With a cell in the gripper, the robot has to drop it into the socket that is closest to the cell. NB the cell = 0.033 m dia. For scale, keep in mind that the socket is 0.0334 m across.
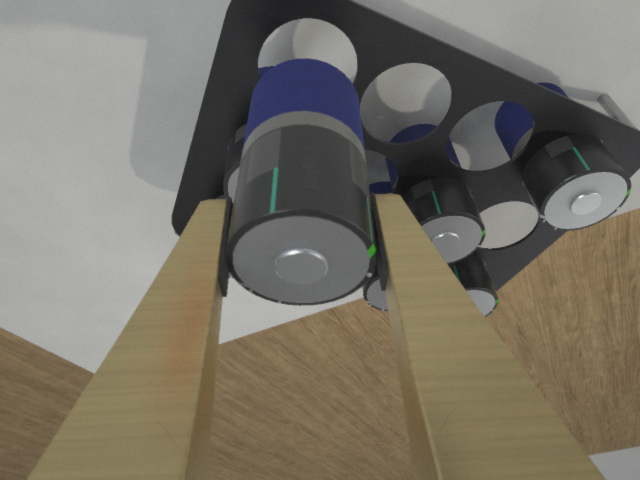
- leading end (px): (305, 109)
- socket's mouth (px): (307, 69)
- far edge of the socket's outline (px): (309, 113)
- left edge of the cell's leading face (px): (251, 110)
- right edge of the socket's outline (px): (357, 67)
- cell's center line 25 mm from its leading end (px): (303, 160)
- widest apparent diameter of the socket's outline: 99 px
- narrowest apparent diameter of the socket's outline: 94 px
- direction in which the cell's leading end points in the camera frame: [-0.01, -0.75, 0.66]
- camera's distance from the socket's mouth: 16.5 cm
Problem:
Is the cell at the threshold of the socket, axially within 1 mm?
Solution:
no
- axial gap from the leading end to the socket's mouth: 21.9 mm
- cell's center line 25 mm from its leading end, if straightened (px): (307, 160)
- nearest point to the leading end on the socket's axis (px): (309, 105)
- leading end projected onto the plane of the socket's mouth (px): (303, 73)
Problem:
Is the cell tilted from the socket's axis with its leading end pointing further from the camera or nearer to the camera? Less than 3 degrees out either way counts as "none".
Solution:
none
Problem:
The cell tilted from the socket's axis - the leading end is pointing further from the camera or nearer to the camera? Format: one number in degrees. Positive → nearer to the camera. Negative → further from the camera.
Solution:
0
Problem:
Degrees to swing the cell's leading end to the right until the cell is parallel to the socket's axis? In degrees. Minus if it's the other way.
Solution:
-2
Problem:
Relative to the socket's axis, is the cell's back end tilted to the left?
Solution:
yes
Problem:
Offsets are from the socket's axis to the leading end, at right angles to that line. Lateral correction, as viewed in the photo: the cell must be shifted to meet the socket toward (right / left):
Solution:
Right
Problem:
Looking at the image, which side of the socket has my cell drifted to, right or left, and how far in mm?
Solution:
Left, 1.5 mm
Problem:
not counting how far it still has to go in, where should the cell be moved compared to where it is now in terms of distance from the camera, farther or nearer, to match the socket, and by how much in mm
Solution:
nearer, 1.4 mm
